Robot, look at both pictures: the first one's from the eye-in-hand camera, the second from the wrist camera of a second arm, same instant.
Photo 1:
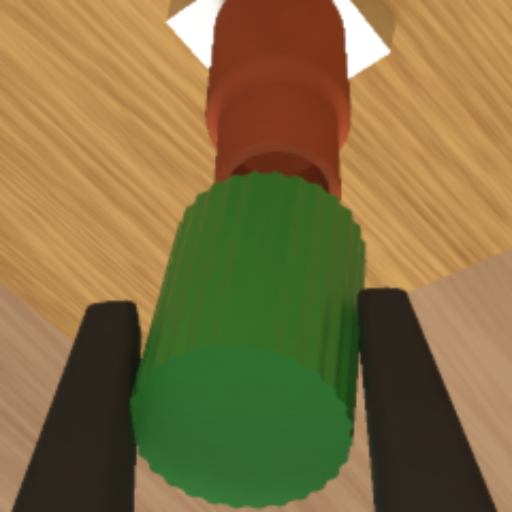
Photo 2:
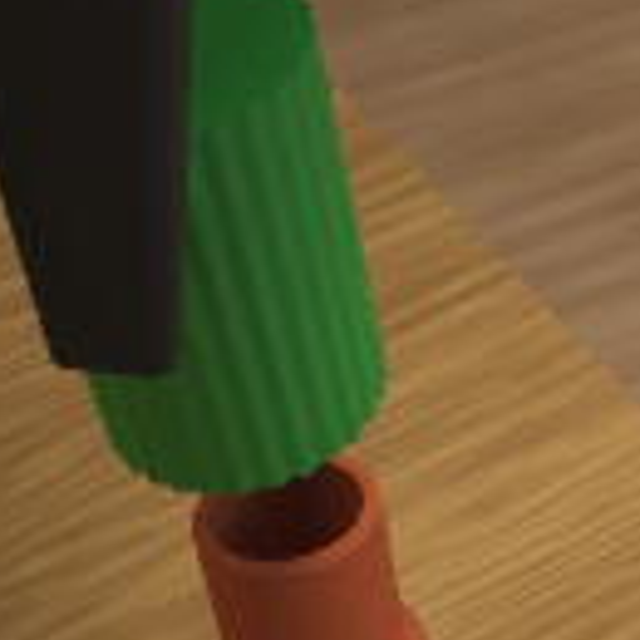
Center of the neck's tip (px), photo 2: (285, 508)
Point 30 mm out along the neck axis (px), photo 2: (216, 205)
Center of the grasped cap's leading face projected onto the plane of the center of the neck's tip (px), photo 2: (274, 513)
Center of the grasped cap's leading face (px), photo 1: (270, 251)
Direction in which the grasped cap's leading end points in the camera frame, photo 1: [0.07, -0.57, 0.82]
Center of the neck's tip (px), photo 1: (277, 195)
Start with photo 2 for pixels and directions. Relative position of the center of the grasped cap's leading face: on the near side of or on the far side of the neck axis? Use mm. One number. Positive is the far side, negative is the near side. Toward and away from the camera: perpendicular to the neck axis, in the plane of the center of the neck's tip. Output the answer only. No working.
-0.4
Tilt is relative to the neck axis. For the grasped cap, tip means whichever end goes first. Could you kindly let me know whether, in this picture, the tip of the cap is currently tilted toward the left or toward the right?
The tip is tilted toward the right.
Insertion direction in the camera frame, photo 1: [-0.02, -0.59, 0.81]
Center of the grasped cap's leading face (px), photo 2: (246, 392)
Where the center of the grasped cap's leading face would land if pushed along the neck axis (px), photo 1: (271, 190)
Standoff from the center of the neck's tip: 13.1 mm
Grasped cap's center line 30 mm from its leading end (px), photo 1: (241, 422)
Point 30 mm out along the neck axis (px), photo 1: (275, 348)
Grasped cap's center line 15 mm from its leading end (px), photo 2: (202, 243)
